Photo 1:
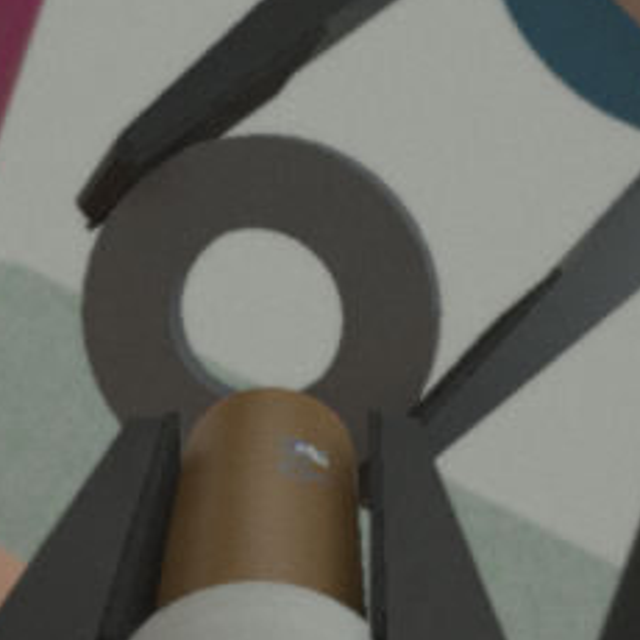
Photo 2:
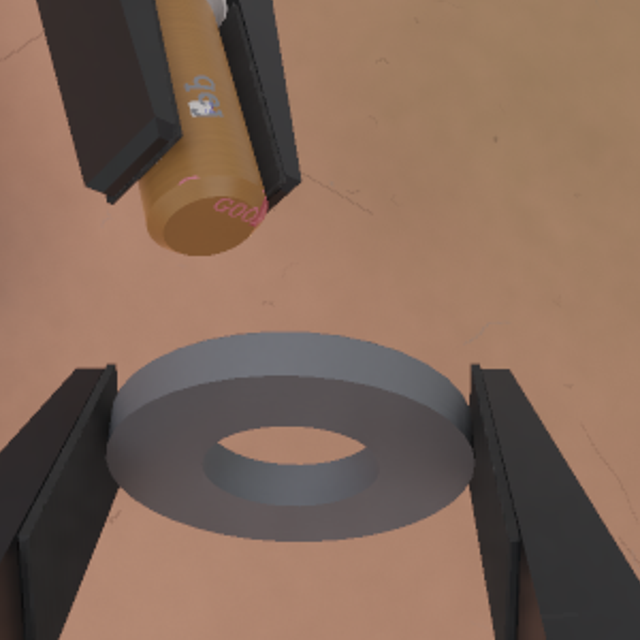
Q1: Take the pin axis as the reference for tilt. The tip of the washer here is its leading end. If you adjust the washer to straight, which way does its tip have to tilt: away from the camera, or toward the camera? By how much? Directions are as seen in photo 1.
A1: Away from the camera, 10 degrees

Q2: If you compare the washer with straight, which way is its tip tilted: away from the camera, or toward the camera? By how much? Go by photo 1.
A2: Toward the camera, 10 degrees

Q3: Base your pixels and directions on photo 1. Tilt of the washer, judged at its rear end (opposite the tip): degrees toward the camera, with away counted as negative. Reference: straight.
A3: -10°

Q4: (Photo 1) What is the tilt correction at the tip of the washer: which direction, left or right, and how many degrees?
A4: Right, 12°

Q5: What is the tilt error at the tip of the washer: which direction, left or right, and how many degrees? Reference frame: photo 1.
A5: Left, 12°

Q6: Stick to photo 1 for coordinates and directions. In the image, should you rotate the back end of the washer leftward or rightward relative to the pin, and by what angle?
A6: Leftward, 12°

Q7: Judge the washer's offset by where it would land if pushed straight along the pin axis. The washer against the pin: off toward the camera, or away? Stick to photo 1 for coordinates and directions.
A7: toward the camera

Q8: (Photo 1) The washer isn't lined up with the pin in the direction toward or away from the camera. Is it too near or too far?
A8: Too near

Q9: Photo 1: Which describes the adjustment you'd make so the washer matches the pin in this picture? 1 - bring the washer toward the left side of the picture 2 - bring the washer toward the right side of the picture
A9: 2
